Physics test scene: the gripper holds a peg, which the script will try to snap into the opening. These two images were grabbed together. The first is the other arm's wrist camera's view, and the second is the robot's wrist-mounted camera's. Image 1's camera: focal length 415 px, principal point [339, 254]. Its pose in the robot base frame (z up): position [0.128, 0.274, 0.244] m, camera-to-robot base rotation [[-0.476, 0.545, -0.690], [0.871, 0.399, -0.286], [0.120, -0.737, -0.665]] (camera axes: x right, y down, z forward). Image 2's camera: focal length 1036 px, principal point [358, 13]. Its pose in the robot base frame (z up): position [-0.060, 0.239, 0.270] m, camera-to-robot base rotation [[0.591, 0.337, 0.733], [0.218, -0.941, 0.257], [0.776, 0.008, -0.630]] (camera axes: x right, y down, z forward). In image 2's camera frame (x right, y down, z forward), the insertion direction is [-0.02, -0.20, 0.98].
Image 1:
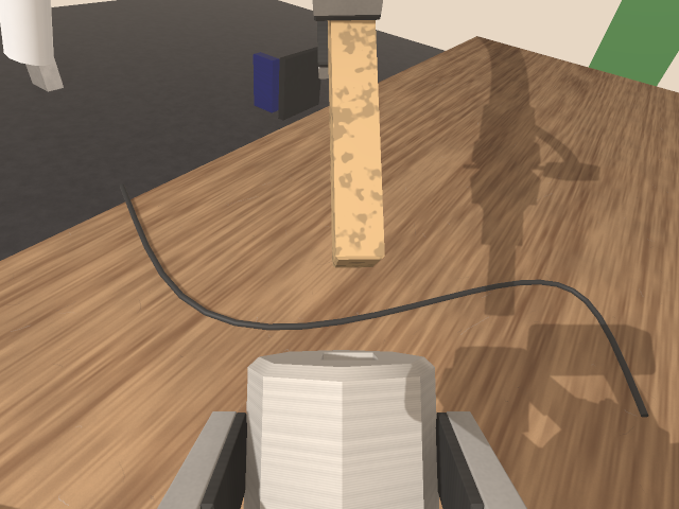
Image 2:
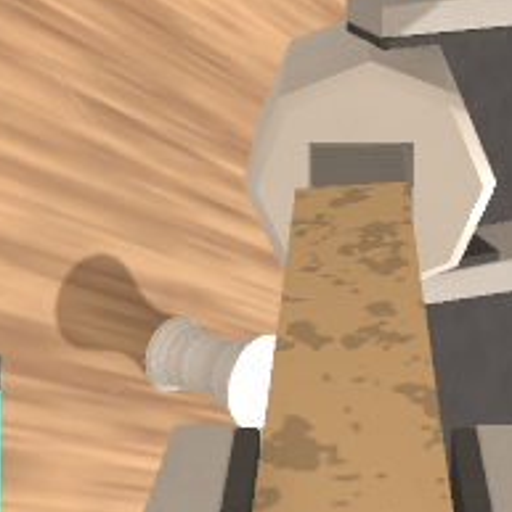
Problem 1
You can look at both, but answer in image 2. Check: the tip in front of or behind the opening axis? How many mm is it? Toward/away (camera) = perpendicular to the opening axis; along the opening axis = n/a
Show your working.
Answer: Image 2: tip at [354, 219], opening at [361, 178]
Image 1: tip at [356, 263], opening at [349, 356]
Let g be the gap along the axis, d the offset away from image 2's camera, and s the offset to the right in image 2
s ≈ -1.4 mm
In image 2 it looks 5.7 mm out along the axis: 0.35 g + 0.94 d + 0.01 s = 5.7
In image 1 it looks 21.7 mm out along the axis: 1.0 g - 0.01 d - 0.1 s = 21.7
Solving: g = 21.5 mm, d = -1.9 mm
Answer: 1.9 mm in front
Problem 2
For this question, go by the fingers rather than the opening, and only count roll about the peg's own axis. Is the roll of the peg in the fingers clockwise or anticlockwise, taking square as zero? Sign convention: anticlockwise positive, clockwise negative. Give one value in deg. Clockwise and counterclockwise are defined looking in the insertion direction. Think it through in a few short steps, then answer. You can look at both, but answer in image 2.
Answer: Across its tip, its midline runs from [303, 222] to [404, 216]
Square in the fingers, that would run from [303, 219] to [404, 219]
So it's rolled about 4° anticlockwise
Answer: +4
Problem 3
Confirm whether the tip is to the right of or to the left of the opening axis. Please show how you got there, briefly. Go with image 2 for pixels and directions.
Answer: Tip at [354, 219], opening at [361, 178]
Gap along the axis ≈ 21.6 mm
Pushed straight in, it lands at [351, 167]
Its miss has a component of 8.6 px to the left
Scale that way ≈ 6.11 px/mm
Offset = 8.6 / 6.11 = 1.4 mm
Answer: Left
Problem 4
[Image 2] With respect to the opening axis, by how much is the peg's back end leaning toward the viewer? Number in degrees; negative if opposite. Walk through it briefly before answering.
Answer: If it were straight, the peg would be seen about 23° from end-on
It's seen about 24° from end-on
Its back end leans 24 - 23 = 1° away from the viewer, so its tip points toward the viewer
Answer: -1
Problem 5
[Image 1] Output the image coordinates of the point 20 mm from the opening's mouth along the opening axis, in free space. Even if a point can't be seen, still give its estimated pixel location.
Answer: [348, 269]
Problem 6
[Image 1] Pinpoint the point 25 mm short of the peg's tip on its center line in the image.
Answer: [353, 165]
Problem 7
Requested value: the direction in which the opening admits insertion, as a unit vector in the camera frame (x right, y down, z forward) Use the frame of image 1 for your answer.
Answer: [0.00, 0.99, -0.14]
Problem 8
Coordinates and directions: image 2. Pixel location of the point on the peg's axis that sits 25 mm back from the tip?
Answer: [354, 306]
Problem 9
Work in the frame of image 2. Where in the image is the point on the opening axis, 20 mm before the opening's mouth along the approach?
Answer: [364, 227]
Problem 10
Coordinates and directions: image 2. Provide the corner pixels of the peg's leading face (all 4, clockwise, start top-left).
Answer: [300, 190], [402, 184], [406, 247], [305, 253]
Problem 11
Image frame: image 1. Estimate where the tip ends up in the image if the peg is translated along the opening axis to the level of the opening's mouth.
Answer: [357, 355]
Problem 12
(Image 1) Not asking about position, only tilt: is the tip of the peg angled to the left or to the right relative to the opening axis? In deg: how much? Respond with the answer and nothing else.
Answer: 1° right
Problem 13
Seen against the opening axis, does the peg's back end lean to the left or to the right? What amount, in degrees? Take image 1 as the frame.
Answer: 1° left
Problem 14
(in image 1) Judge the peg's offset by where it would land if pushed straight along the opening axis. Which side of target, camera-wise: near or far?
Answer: Far.
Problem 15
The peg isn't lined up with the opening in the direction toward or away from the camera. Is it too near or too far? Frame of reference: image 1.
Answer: Too far
